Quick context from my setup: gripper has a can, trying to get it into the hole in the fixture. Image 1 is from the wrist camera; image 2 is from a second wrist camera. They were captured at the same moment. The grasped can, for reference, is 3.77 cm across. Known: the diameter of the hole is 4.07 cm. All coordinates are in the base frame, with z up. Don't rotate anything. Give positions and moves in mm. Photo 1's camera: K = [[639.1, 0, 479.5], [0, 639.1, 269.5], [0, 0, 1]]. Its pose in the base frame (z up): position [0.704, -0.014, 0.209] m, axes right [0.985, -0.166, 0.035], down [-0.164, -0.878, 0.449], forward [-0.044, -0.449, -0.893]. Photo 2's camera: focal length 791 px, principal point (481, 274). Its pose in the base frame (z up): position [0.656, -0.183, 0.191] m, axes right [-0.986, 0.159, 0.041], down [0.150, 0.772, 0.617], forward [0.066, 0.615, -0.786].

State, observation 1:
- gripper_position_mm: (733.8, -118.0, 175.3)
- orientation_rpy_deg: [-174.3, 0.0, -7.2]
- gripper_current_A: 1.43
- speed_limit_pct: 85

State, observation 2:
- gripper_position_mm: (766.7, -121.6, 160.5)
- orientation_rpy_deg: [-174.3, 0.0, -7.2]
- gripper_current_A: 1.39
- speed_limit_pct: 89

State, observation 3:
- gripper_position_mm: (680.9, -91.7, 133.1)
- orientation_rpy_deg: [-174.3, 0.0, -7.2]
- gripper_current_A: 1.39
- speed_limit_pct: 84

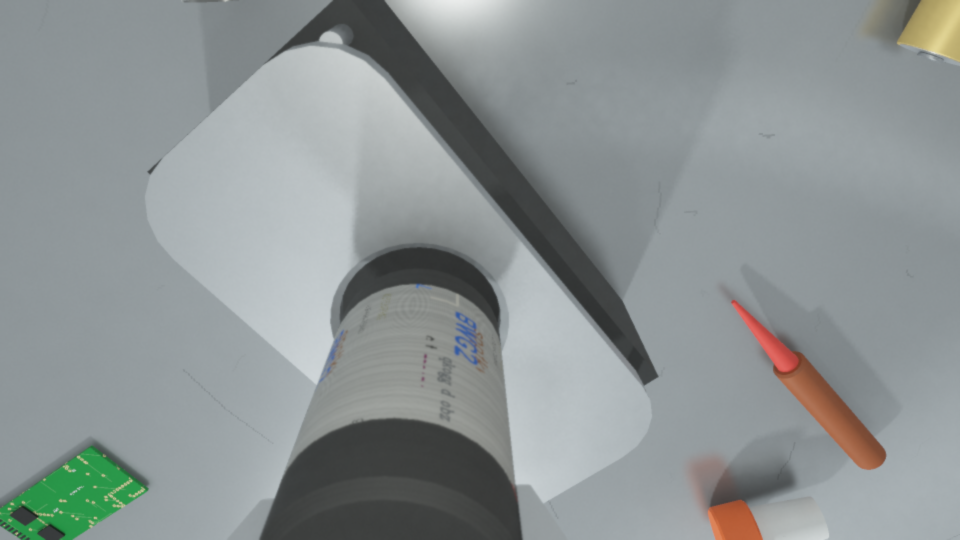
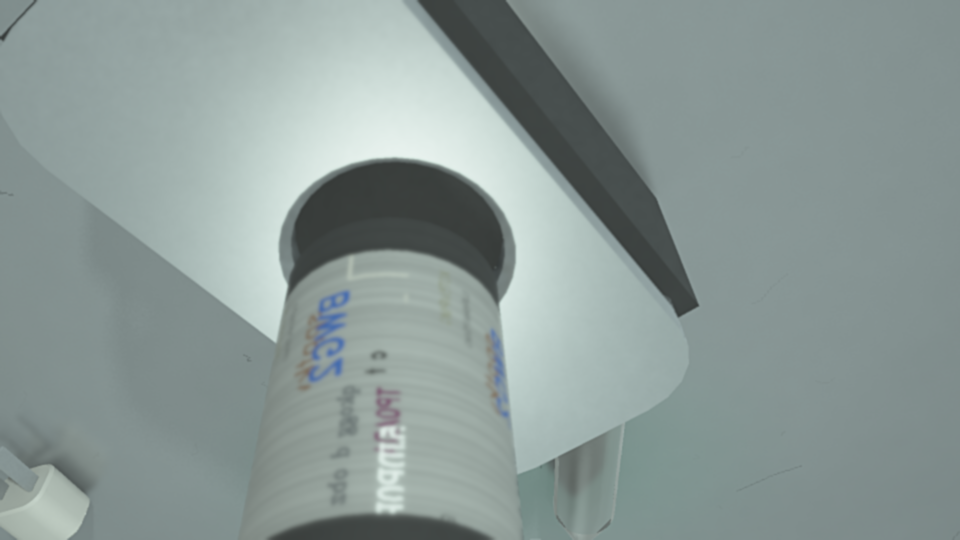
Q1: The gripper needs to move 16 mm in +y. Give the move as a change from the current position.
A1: (0.0, 16.0, 0.0)
